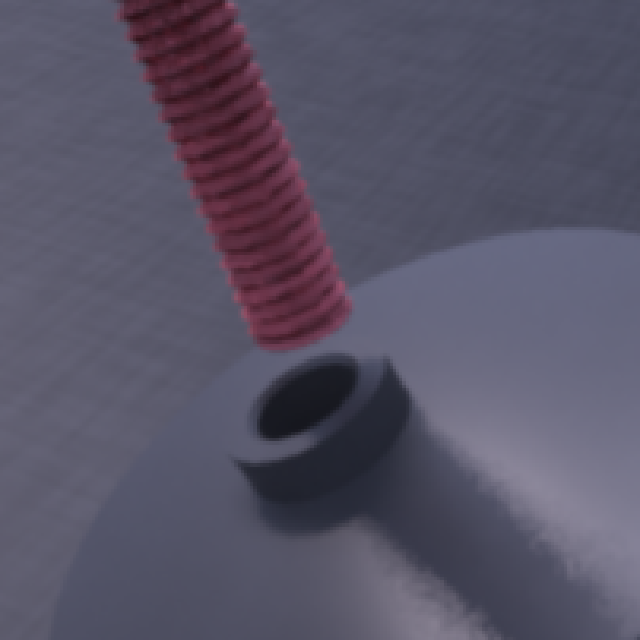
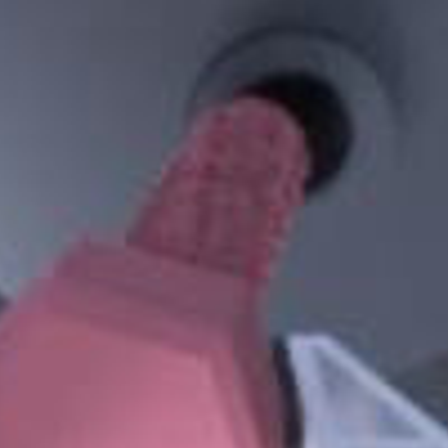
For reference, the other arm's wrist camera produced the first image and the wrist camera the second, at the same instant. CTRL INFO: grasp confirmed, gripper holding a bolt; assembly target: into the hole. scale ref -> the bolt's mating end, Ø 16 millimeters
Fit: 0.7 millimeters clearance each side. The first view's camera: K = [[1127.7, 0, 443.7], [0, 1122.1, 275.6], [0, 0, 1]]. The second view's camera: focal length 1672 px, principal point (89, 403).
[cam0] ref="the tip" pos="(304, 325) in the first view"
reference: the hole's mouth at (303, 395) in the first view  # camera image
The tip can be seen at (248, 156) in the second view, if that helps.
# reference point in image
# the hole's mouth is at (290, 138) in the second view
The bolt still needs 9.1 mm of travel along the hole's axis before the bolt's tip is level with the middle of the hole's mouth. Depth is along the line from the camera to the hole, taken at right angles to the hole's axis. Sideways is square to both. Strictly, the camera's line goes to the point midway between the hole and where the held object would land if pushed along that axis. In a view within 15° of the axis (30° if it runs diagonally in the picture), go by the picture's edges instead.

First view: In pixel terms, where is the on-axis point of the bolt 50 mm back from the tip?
(175, 7)
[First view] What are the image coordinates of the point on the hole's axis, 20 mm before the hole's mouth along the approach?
(235, 295)
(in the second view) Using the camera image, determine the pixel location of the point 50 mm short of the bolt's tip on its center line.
(192, 267)
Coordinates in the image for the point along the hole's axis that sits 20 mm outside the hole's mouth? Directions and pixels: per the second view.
(302, 174)
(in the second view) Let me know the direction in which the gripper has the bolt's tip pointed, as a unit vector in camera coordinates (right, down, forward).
[0.20, -0.37, 0.91]
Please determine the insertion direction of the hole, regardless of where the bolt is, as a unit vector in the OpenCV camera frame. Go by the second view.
[0.03, -0.38, 0.93]
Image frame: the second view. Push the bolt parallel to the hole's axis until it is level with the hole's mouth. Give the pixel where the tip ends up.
(244, 140)
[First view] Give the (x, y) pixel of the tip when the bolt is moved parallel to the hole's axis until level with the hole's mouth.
(333, 370)
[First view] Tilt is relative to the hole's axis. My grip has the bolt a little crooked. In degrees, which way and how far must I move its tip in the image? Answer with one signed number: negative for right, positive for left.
-10°
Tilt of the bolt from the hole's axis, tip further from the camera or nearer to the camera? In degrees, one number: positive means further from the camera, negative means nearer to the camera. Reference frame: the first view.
-2
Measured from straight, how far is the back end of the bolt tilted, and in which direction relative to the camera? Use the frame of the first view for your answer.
2°, away from the camera
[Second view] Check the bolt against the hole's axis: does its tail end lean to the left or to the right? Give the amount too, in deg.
left, 10 degrees
